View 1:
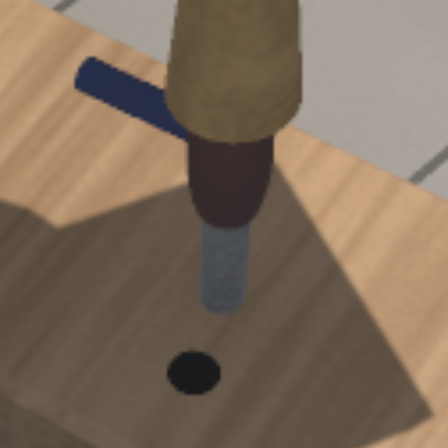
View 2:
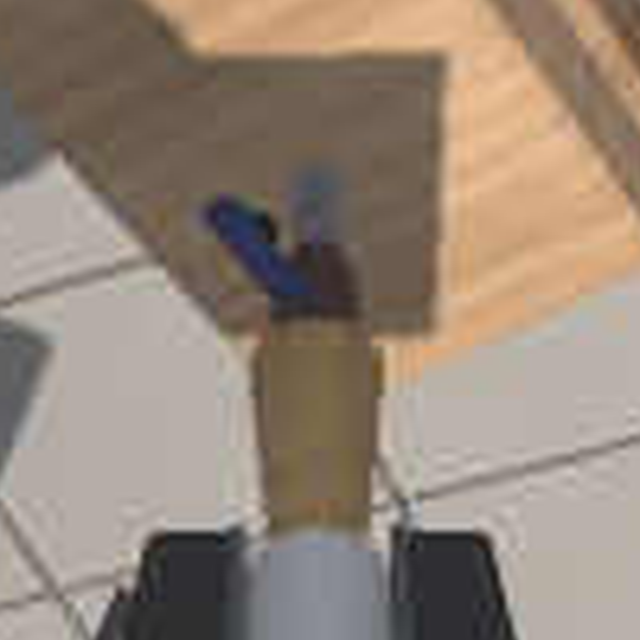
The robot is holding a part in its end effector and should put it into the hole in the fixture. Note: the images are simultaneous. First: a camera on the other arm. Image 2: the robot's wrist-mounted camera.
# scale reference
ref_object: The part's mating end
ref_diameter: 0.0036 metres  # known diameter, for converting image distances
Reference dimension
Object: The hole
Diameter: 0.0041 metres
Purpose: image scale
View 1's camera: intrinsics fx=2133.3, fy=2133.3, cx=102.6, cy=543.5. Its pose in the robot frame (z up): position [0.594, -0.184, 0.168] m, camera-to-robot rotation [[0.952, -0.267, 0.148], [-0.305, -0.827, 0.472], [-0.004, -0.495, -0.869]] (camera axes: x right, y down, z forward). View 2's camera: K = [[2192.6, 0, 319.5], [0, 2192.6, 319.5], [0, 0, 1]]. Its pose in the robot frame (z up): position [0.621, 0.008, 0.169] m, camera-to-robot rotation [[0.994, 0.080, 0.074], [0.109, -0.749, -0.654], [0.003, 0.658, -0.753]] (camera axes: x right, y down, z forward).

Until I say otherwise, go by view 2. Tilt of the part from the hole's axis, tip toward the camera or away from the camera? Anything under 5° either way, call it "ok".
ok
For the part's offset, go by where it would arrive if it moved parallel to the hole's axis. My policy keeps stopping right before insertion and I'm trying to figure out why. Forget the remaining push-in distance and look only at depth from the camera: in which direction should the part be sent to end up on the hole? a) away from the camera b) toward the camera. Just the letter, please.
a
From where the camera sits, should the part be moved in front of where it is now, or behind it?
behind
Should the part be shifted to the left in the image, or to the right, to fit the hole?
It should be shifted to the left.
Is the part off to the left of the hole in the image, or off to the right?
It's off to the right.
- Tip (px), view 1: [222, 297]
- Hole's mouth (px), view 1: [194, 372]
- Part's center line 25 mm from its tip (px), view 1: [234, 65]
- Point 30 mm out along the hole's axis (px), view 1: [209, 104]
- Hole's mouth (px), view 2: [252, 231]
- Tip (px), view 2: [315, 178]
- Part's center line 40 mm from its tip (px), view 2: [317, 553]
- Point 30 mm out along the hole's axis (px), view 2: [243, 508]
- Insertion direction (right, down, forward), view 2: [0.00, -0.66, 0.75]
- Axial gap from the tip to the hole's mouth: 0.2 mm
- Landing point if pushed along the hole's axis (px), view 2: [315, 177]
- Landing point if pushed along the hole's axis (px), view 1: [222, 298]
